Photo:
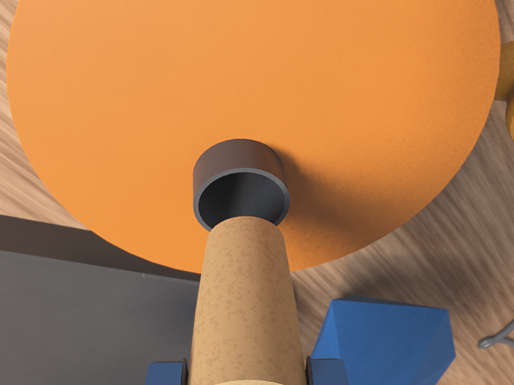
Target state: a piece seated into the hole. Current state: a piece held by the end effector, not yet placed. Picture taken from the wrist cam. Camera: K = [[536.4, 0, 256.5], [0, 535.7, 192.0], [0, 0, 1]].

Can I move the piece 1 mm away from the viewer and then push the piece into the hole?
No. That move goes the wrong way. Swing the piece's tail end 4° to the right, pivoting on its leading end. Shift the piece 1 mm toward the viewer. Then slide it straight in.
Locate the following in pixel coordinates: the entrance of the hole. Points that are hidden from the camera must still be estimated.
(241, 205)
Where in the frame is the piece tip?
(245, 244)
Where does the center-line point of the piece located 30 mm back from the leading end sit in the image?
(246, 345)
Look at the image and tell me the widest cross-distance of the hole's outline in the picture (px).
87 px
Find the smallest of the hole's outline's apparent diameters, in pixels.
63 px
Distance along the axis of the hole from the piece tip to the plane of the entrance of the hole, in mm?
14 mm
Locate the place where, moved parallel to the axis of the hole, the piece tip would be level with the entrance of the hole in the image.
(241, 208)
